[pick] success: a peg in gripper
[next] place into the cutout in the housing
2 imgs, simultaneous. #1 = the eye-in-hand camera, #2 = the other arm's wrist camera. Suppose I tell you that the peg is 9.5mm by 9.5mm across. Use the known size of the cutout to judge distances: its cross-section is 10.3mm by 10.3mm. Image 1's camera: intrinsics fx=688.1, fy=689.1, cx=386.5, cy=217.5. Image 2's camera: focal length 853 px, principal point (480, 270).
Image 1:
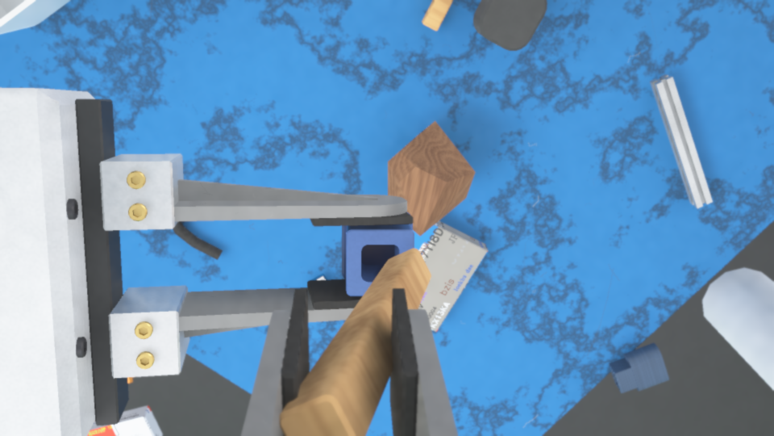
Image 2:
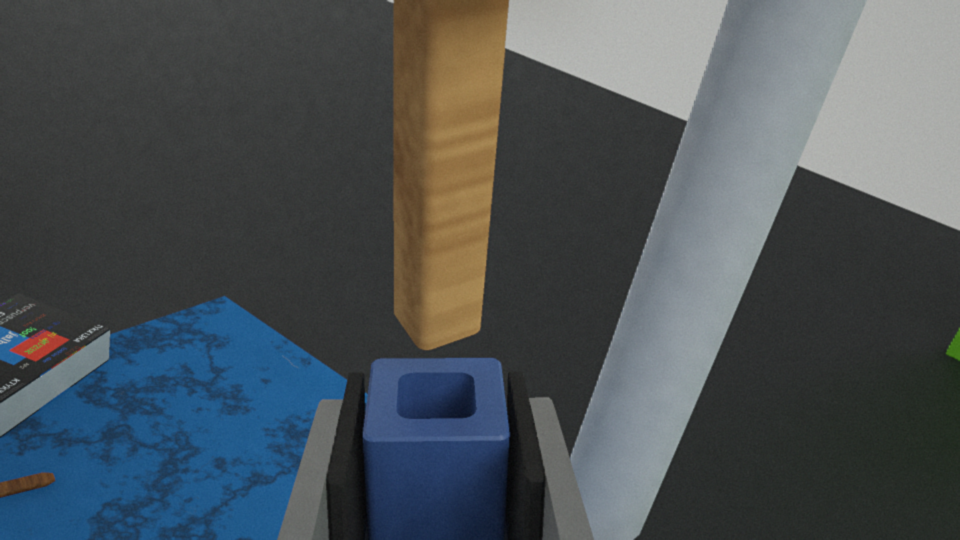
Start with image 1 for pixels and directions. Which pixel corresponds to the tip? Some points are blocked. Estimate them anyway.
(409, 269)
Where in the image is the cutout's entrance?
(380, 263)
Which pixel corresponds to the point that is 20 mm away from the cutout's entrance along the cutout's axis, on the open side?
(384, 282)
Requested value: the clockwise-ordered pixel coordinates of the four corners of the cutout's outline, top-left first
(361, 244), (399, 244), (399, 281), (361, 282)
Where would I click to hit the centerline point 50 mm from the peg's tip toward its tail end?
(371, 338)
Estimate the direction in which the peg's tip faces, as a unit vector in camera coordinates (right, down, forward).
[0.17, -0.19, 0.97]
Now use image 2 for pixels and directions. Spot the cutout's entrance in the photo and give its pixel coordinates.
(436, 394)
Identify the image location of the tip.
(436, 322)
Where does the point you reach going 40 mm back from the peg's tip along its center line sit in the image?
(448, 49)
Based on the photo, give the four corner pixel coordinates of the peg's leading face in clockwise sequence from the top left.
(396, 312), (449, 295), (477, 332), (423, 351)
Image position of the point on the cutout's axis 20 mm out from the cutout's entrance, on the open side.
(436, 259)
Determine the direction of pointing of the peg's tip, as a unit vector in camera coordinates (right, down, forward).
[-0.06, 0.76, 0.65]
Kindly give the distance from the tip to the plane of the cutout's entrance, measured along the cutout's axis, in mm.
6.8 mm
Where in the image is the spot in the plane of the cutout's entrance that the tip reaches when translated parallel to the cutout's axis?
(436, 364)
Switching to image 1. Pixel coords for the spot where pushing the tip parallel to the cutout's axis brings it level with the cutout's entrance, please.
(407, 263)
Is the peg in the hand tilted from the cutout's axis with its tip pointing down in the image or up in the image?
up
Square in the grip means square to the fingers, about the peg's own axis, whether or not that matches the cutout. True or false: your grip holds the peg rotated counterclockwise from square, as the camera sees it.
True
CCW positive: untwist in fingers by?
-28°
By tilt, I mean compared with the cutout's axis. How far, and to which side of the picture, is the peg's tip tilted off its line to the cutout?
13° to the right
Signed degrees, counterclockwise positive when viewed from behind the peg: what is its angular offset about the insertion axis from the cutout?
+27
